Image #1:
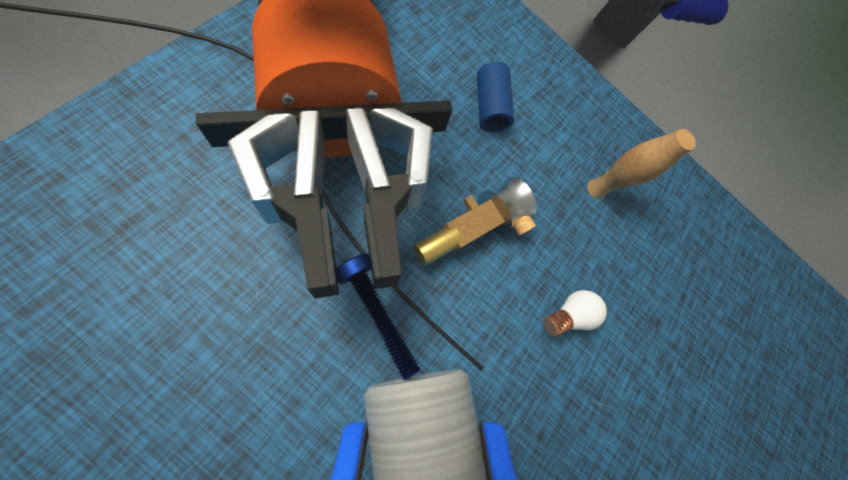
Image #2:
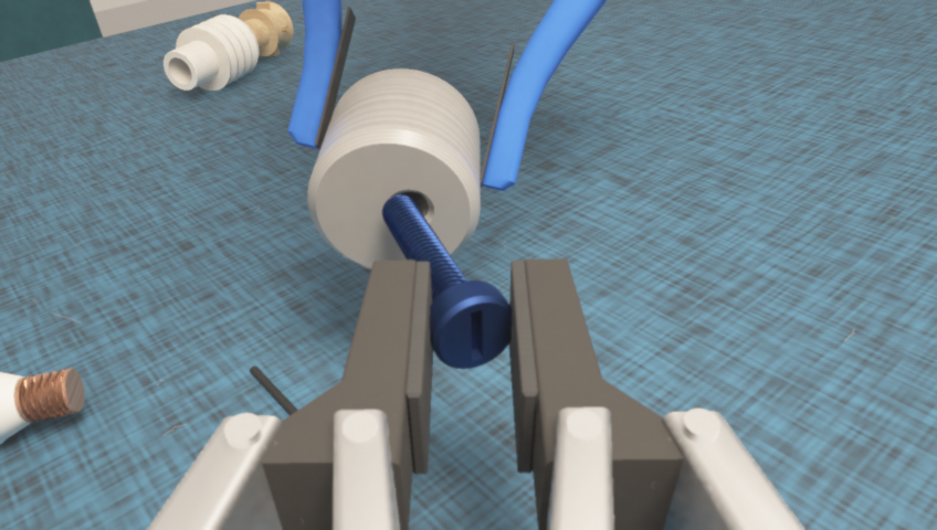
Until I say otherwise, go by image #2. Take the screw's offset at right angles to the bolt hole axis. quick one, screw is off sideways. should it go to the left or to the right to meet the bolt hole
to the right
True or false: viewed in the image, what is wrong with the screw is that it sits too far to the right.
False
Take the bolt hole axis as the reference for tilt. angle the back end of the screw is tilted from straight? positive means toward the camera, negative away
+9°
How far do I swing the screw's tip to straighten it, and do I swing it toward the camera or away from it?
9°, toward the camera
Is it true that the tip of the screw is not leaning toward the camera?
Yes
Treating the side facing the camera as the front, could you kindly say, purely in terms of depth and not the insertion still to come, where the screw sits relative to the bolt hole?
In front of it
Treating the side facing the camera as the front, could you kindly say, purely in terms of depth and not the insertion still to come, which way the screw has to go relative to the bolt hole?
Toward the back
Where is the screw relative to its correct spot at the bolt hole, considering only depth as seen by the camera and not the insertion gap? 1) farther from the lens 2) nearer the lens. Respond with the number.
2
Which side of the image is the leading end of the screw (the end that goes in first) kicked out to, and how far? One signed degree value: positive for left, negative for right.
20°
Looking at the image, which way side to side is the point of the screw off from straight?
Left
